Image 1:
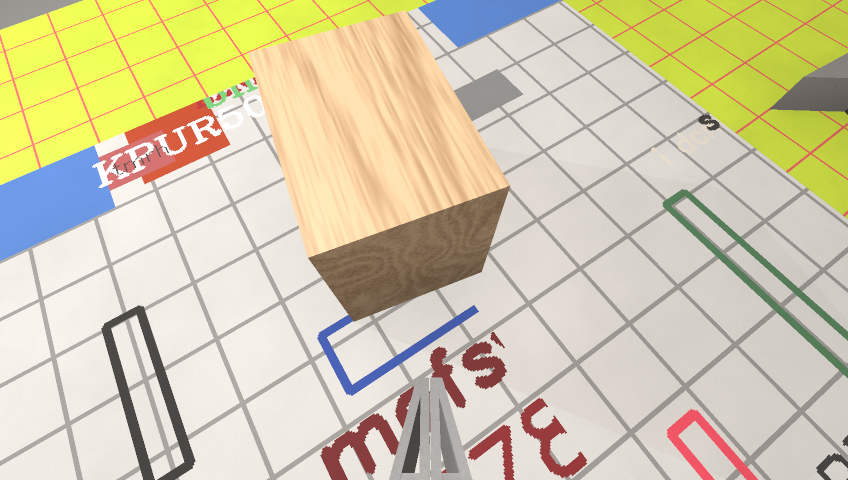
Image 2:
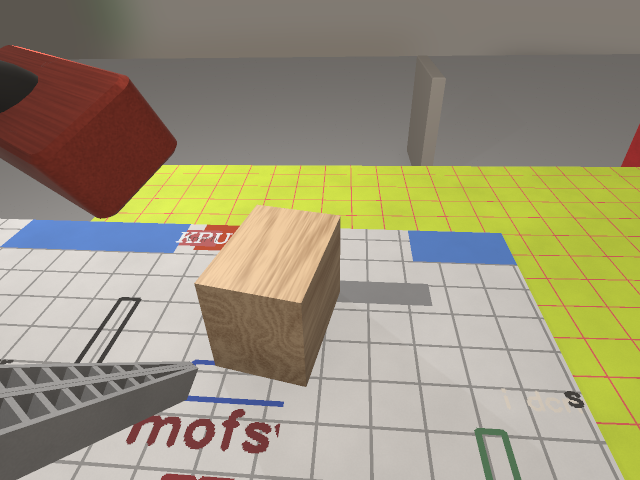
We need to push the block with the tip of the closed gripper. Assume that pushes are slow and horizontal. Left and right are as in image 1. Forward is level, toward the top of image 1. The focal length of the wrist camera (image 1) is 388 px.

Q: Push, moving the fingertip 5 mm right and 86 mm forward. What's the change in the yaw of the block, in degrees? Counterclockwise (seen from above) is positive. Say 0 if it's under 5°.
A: 28
